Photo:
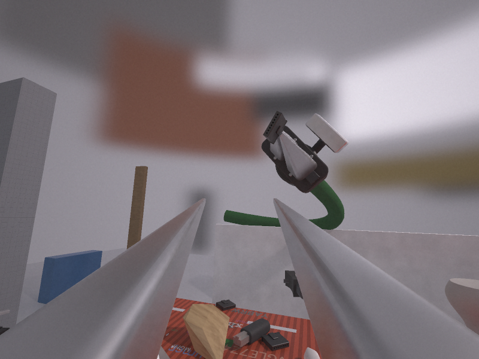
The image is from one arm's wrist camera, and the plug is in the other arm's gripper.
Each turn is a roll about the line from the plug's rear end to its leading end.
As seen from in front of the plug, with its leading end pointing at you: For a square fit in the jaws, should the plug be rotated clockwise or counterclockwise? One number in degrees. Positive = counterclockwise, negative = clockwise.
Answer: -17
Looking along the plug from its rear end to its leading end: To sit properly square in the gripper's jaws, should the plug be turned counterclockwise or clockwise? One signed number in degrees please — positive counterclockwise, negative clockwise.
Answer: 17
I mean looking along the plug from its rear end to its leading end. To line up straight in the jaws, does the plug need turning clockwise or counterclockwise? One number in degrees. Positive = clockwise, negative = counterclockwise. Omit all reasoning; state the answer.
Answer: -17
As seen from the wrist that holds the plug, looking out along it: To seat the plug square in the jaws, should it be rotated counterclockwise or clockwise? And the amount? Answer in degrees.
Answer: Counterclockwise, 17 degrees
